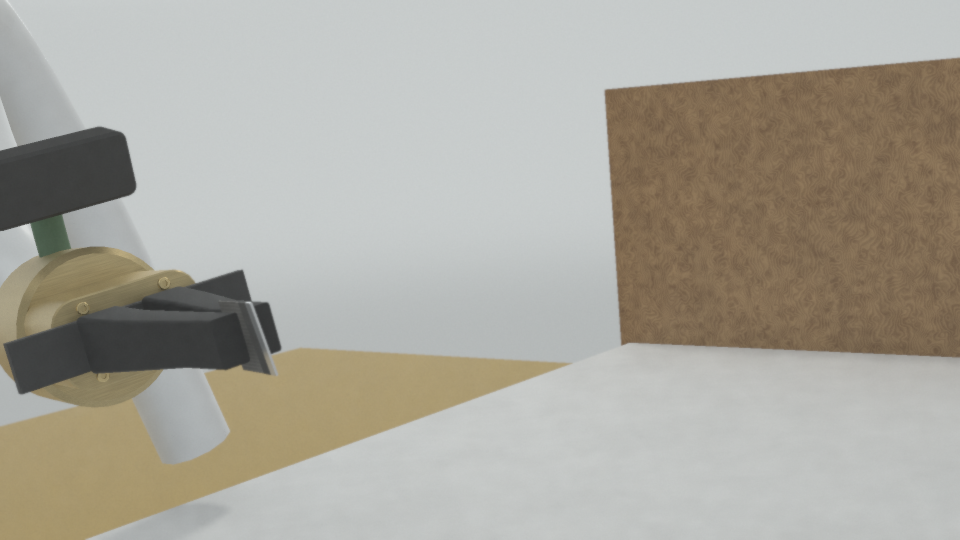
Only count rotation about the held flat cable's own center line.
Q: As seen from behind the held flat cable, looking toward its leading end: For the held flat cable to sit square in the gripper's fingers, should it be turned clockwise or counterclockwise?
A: counterclockwise

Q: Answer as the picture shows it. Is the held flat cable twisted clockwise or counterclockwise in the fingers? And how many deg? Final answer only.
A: counterclockwise, 5°

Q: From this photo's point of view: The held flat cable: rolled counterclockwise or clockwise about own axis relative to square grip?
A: counterclockwise
